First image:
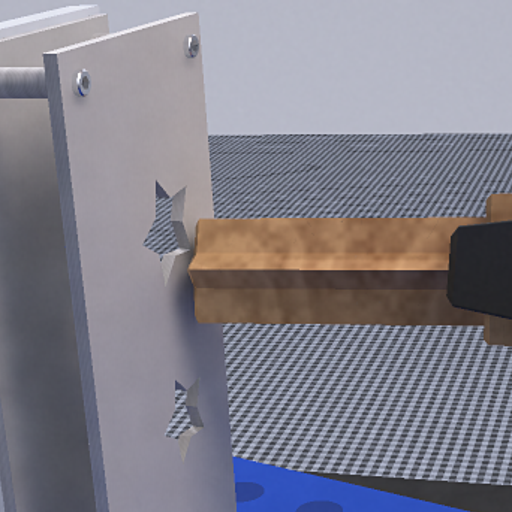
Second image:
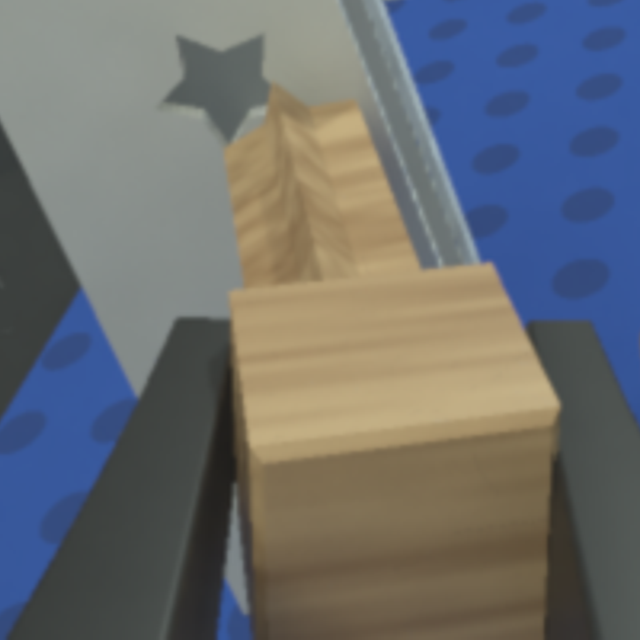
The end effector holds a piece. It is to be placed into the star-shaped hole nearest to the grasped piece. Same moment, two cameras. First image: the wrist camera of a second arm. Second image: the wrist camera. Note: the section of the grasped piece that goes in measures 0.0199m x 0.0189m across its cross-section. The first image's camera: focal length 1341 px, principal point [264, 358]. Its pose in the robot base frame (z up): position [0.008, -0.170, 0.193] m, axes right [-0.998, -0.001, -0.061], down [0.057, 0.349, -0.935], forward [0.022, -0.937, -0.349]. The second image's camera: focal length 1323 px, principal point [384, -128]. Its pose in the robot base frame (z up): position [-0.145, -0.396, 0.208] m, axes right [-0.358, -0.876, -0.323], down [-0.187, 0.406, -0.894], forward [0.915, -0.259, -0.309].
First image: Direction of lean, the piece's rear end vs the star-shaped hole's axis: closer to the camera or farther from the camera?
Farther
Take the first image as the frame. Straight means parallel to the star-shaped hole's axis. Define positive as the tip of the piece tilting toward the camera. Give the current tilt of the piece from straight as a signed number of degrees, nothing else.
10.9
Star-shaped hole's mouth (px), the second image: [223, 88]
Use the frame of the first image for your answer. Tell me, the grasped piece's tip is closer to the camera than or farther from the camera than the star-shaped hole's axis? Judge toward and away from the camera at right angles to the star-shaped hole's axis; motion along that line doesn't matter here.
Farther
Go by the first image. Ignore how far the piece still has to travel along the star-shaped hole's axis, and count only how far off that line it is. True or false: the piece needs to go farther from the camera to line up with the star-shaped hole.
False
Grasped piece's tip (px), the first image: [198, 271]
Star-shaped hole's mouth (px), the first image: [168, 229]
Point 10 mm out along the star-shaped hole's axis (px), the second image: [214, 124]
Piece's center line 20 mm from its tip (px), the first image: [301, 271]
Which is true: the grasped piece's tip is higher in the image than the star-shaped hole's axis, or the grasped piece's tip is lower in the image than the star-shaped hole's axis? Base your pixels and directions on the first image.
Lower
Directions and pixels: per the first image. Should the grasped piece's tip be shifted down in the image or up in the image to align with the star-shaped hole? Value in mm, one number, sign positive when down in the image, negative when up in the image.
-7.6
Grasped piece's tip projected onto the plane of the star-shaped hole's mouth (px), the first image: [190, 270]
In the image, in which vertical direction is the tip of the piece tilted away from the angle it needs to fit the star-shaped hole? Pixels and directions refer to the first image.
Down
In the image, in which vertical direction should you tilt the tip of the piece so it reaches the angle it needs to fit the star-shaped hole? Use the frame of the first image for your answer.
Up
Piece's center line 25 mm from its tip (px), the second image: [320, 232]
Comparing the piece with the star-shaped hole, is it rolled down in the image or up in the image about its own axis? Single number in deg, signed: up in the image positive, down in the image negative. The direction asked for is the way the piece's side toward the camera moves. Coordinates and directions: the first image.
19.1
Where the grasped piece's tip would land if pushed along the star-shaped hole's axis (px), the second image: [297, 133]
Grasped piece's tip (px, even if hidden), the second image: [296, 140]
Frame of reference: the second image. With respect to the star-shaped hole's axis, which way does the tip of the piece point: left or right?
Left
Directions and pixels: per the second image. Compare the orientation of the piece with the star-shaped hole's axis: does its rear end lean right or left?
Right
